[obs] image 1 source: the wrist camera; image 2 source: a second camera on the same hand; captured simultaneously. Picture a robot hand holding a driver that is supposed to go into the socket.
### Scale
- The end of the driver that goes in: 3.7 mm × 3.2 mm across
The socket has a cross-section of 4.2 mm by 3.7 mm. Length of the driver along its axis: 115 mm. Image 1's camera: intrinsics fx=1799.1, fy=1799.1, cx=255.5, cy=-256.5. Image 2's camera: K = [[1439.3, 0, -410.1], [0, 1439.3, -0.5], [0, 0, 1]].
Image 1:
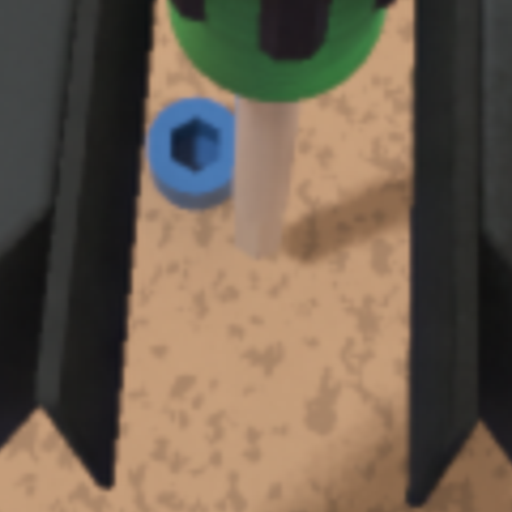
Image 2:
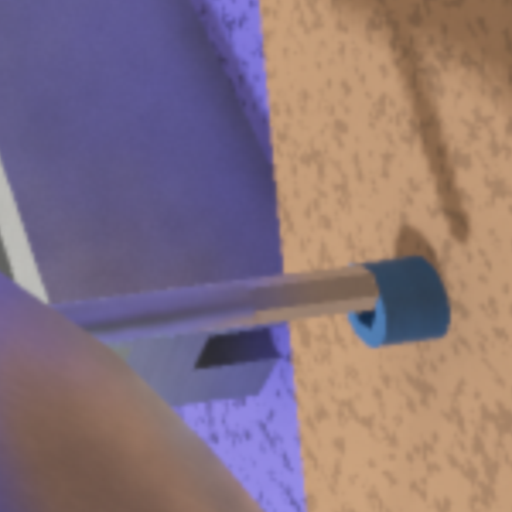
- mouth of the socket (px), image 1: [195, 144]
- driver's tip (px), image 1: [257, 235]
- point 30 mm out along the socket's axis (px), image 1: [190, 10]
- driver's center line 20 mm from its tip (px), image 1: [264, 152]
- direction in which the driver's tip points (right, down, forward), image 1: [-0.02, 0.49, 0.87]
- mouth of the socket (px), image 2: [363, 305]
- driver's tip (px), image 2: [369, 286]
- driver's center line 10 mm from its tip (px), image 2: [245, 302]
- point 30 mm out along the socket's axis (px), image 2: [18, 354]
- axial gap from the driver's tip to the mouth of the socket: 2.9 mm
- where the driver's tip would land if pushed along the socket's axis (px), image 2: [405, 281]
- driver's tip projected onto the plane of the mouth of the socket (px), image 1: [256, 243]
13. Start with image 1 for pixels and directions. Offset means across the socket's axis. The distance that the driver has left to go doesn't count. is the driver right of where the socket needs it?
yes
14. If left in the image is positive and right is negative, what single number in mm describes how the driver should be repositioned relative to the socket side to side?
+4.5 mm
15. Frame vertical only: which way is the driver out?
Toward the bottom
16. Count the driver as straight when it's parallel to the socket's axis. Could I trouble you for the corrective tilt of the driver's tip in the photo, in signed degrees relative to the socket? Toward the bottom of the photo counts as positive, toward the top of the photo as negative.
-2°
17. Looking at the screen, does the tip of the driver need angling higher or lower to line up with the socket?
Higher
